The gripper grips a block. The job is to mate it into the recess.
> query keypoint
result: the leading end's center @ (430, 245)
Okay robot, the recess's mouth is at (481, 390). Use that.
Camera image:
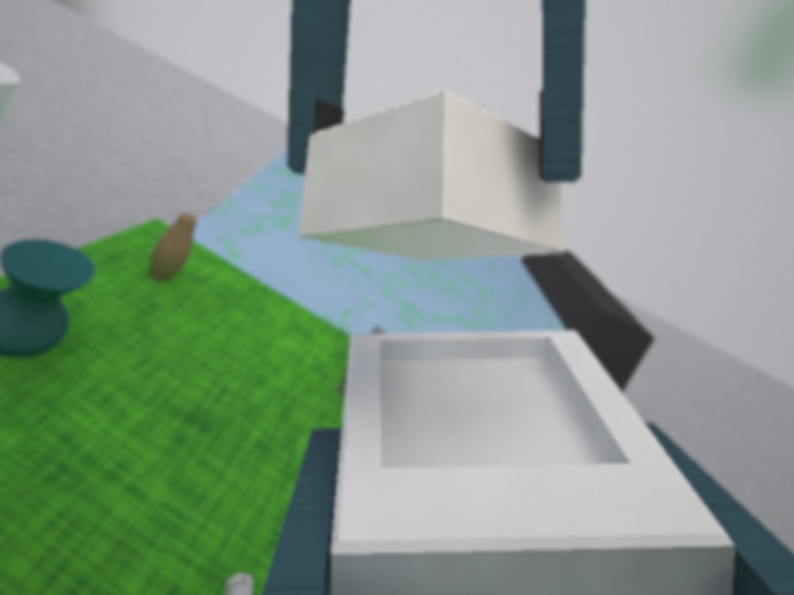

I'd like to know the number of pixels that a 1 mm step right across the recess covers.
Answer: 4.4
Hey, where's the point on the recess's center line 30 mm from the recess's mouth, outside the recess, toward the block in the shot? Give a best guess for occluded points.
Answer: (482, 263)
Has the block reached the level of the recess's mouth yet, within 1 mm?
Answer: no
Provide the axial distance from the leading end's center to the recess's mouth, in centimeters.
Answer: 3.44 cm
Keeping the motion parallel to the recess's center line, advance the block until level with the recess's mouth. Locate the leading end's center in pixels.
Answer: (430, 391)
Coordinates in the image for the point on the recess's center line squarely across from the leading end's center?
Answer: (482, 244)
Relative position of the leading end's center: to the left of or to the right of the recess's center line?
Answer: left
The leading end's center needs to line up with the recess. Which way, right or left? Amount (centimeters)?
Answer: right, 1.16 cm
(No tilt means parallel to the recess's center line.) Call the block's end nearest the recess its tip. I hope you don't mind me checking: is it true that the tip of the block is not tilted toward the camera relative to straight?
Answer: No
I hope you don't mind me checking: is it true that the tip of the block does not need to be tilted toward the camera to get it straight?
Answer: Yes
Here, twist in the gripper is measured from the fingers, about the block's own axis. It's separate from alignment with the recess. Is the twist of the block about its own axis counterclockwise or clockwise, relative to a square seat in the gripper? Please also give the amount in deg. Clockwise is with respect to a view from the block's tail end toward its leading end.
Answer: clockwise, 25°
